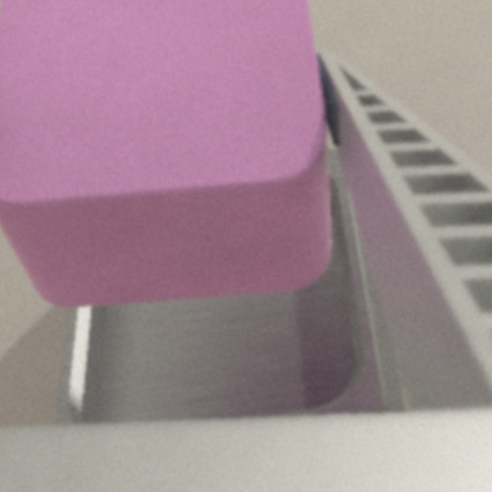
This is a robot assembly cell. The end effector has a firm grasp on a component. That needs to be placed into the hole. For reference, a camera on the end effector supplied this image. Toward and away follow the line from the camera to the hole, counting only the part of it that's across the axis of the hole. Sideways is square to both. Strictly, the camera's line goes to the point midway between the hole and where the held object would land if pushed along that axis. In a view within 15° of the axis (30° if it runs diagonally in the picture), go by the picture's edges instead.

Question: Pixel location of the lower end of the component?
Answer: [179, 167]

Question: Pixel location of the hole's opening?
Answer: [210, 289]

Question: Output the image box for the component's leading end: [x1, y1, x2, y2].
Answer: [26, 45, 337, 312]

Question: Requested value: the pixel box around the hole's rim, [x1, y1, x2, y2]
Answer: [73, 161, 360, 442]

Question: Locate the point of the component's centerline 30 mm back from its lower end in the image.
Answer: [155, 75]

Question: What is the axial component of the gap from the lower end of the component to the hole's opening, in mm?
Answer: 32 mm

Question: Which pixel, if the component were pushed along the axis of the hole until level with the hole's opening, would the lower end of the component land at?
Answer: [224, 259]

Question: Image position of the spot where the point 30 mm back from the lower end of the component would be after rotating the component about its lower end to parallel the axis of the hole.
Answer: [128, 62]

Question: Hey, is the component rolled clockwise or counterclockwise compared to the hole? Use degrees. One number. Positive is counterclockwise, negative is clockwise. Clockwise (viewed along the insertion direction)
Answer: -1

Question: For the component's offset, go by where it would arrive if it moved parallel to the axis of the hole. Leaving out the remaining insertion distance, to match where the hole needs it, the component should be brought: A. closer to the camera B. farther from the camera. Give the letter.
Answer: A

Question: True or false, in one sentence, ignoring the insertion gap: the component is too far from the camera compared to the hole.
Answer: True, it is too far from the camera.

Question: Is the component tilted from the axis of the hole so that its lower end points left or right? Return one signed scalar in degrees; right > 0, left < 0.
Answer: -6

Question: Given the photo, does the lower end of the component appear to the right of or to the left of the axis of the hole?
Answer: right

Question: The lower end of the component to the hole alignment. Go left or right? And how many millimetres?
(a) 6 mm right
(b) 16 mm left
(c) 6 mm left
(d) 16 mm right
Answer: c

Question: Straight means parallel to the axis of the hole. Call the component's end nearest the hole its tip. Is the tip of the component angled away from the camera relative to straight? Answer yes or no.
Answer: yes

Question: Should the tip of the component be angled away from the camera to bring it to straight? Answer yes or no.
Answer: no

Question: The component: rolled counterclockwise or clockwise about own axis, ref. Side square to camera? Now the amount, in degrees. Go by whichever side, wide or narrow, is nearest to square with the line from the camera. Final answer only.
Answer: clockwise, 12 deg

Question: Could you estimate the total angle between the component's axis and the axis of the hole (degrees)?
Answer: 13 deg
